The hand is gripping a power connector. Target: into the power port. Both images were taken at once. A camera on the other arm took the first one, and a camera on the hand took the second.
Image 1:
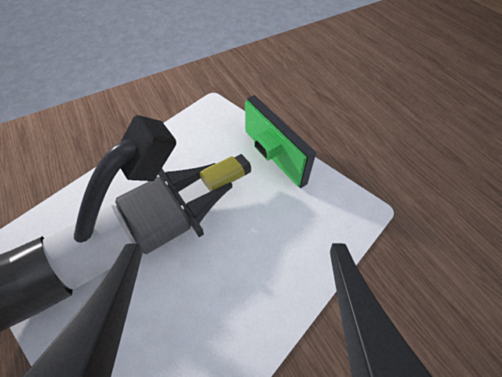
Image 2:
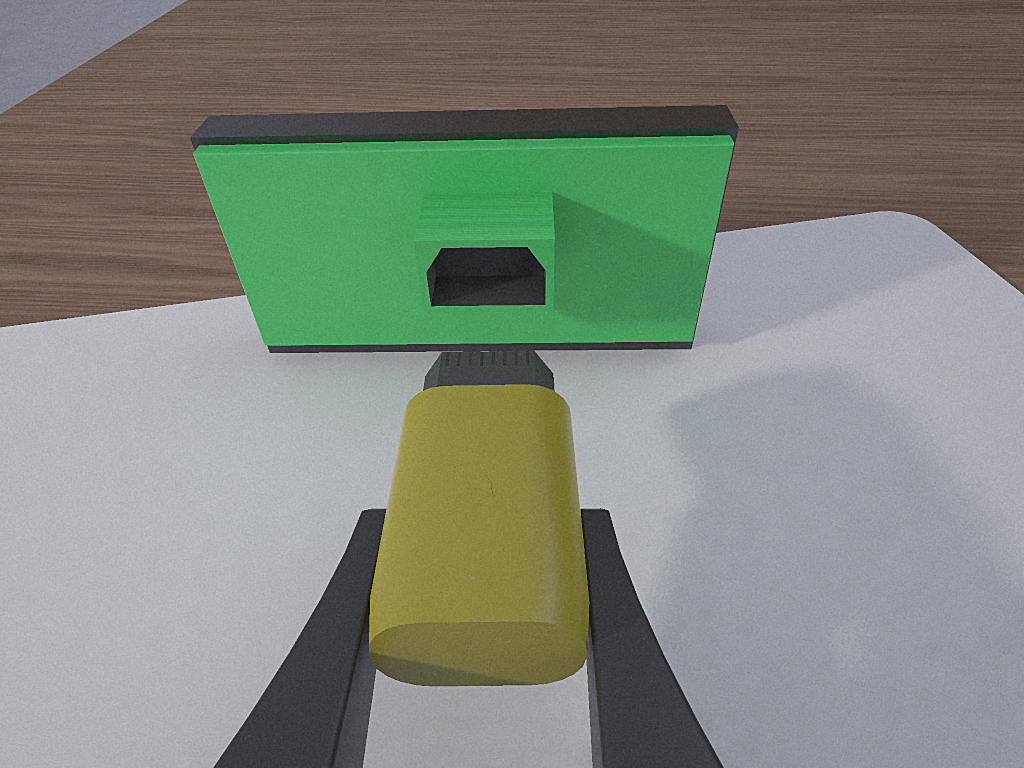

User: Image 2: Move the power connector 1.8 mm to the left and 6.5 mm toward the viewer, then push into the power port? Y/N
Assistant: No. Tilt the power connector's back end 4 degrees away from the viewer, pivoting on its tip. Then make that move, and guide it straight in.
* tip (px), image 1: (245, 161)
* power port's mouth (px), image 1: (260, 148)
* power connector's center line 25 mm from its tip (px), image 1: (226, 171)
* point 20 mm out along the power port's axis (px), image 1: (245, 156)
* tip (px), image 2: (489, 379)
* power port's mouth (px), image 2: (486, 277)
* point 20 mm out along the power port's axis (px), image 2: (481, 346)
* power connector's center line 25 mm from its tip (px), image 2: (485, 490)
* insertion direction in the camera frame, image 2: [0.02, -0.69, 0.72]
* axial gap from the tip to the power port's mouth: 21.2 mm
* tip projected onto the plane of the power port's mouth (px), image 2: (494, 305)
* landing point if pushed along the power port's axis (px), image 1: (261, 153)
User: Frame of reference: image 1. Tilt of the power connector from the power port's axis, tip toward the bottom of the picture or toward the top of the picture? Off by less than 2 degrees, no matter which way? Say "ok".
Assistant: ok
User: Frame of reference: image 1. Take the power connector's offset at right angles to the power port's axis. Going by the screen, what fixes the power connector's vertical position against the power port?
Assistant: Bring it higher
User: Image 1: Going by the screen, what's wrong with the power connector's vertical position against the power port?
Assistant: It's low
